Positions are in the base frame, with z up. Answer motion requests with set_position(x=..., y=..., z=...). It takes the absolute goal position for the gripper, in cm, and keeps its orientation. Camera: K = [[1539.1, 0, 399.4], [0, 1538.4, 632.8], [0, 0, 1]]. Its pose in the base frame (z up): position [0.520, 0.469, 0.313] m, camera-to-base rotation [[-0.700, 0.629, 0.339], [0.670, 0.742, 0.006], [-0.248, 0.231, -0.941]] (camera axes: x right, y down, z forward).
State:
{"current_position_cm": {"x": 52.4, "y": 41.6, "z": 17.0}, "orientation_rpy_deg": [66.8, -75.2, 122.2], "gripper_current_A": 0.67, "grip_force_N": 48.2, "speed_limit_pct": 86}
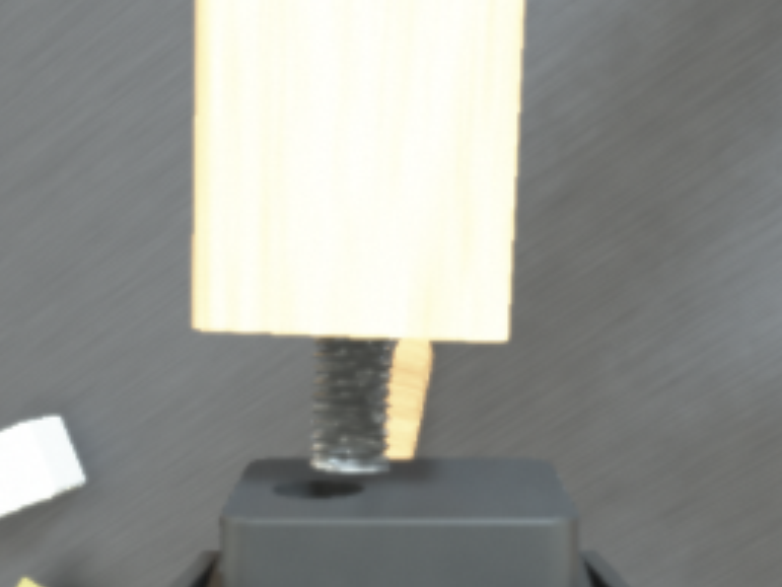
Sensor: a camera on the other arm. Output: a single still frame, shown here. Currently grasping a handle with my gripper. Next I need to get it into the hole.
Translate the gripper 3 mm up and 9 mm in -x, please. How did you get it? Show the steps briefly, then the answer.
Now at {"x": 52.4, "y": 41.6, "z": 17.0}
Move by {"x": -0.9, "y": 0.0, "z": 0.3}
x: 52.4 - 0.9 = 51.5
y: 41.6 + 0.0 = 41.6
z: 17.0 + 0.3 = 17.3
So: set_position(x=51.5, y=41.6, z=17.3)
